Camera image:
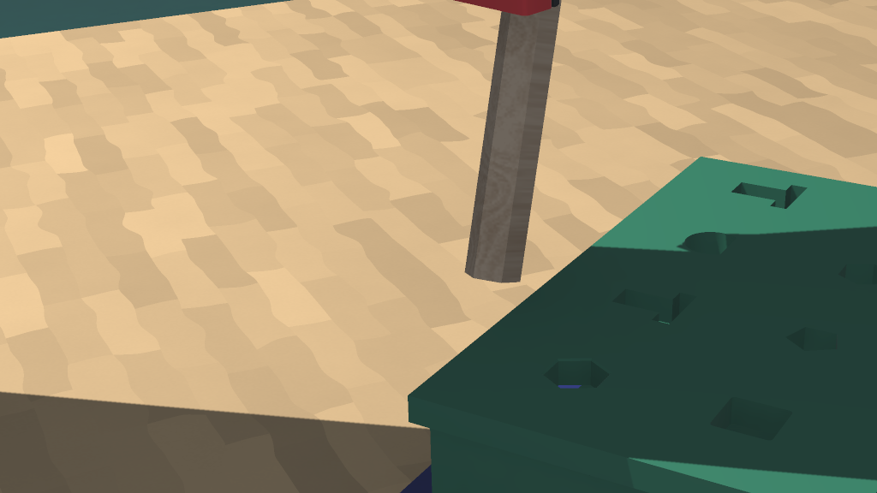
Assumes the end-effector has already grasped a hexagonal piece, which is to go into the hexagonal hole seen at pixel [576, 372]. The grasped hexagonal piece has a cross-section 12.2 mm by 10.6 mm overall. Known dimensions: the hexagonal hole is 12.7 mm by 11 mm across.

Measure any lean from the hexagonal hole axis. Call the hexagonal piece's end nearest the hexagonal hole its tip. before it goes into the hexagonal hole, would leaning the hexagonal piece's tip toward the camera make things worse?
yes
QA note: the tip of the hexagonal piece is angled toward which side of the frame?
Left
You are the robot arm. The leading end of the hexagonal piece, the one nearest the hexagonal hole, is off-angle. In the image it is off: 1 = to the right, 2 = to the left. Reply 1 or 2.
2
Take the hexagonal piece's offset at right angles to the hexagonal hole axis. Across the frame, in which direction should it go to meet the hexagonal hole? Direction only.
right
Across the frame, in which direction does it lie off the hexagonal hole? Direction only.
left
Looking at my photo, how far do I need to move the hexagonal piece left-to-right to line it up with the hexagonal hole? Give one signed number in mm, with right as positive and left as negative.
+17 mm
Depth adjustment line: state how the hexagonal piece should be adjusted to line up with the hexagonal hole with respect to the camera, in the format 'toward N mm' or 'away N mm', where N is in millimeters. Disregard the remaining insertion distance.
toward 34 mm
